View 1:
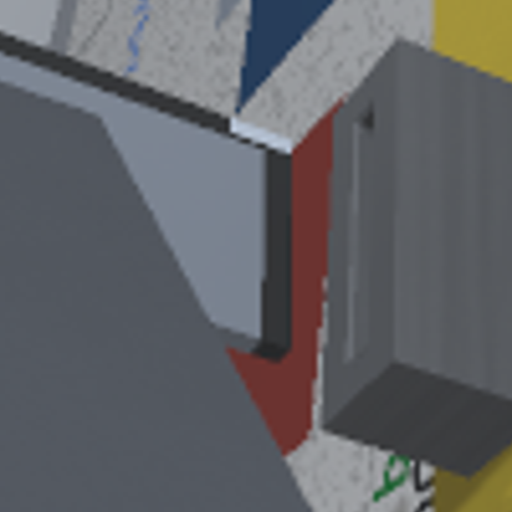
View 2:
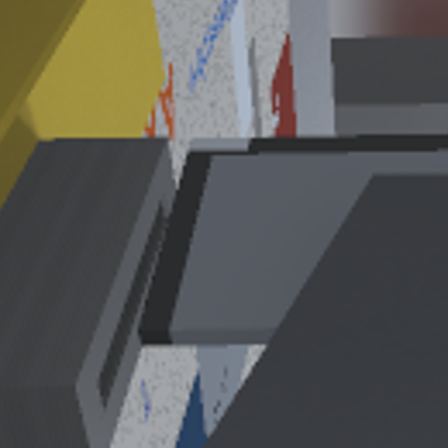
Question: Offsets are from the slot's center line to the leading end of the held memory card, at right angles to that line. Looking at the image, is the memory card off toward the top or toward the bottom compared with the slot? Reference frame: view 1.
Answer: It's off toward the bottom of the image.
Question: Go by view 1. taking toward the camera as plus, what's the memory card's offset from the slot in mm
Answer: -5.2 mm
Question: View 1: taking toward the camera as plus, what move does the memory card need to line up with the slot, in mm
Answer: +5.2 mm
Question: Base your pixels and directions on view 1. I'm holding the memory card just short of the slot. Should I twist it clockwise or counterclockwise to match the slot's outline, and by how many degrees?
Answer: Clockwise, 6 degrees.
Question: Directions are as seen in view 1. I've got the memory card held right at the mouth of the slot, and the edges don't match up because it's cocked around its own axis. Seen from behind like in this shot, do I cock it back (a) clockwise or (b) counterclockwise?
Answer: a
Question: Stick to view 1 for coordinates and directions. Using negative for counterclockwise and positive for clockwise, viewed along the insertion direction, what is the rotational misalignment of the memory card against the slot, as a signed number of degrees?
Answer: -6°
